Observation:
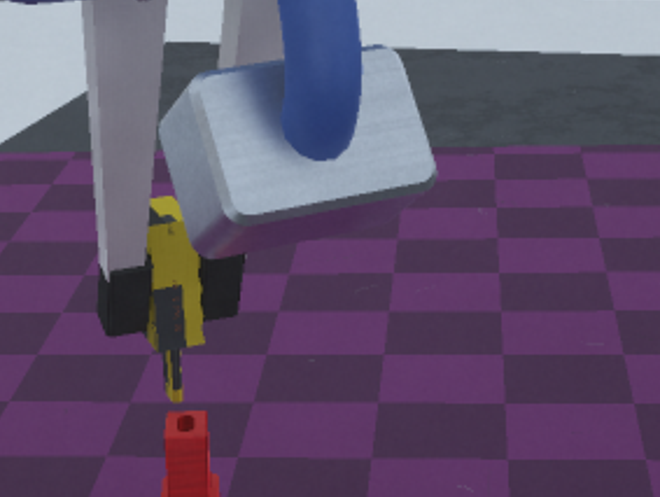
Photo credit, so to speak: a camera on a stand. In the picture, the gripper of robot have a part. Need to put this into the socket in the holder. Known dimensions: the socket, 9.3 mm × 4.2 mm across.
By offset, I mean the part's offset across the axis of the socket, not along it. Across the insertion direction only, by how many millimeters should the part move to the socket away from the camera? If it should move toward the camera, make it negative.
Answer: -11 mm

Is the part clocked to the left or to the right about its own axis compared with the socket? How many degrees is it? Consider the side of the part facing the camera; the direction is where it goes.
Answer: Unclear from this view: somewhere between 12° right and 45° right. I'd look again from closer, or from another side.

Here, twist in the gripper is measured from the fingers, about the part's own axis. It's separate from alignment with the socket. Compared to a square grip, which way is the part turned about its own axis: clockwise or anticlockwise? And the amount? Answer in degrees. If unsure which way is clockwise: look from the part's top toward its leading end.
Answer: Hard to tell from this view: probably between 20° clockwise and 13° anticlockwise. I'd look again from closer, or from another side.

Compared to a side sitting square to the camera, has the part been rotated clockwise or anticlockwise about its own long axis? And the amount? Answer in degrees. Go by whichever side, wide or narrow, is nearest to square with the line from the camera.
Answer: Unclear from this view: probably between 10° clockwise and 23° anticlockwise. A closer look or another angle would help.

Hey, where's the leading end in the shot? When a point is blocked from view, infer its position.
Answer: [174, 396]

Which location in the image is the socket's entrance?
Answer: [185, 423]

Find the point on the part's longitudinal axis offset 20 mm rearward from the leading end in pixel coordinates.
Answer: [168, 321]

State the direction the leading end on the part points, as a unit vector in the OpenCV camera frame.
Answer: [0.05, 0.94, 0.33]

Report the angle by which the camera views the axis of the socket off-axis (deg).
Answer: 66°

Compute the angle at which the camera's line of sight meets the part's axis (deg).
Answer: 64°

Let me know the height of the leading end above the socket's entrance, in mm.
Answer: 3 mm

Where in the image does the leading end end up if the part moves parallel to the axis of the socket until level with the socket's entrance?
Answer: [174, 406]

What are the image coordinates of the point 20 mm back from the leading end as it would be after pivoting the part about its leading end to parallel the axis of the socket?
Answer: [169, 319]
